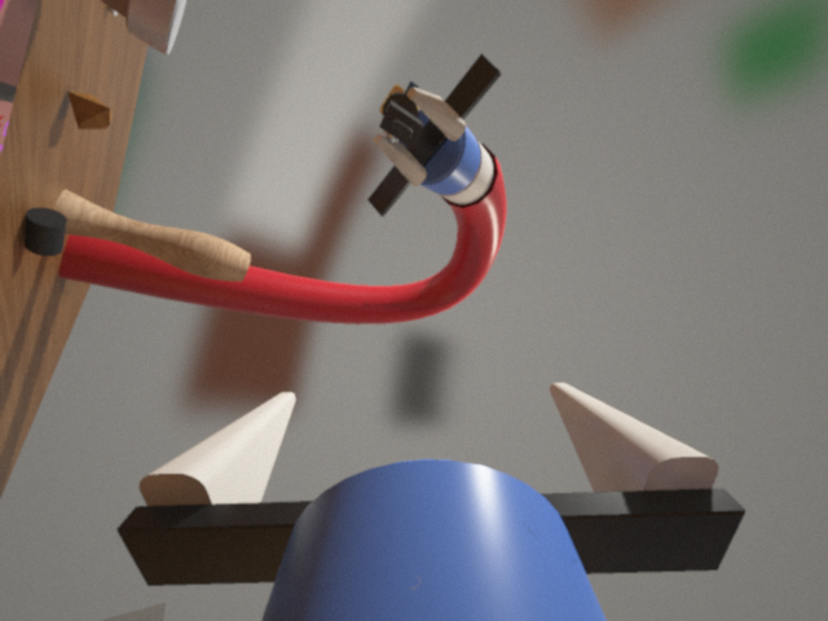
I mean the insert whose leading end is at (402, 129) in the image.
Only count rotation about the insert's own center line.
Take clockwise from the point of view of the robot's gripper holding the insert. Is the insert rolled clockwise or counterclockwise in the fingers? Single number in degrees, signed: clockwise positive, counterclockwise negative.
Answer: 11
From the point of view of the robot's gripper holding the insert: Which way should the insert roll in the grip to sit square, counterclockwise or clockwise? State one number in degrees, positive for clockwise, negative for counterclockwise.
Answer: -11
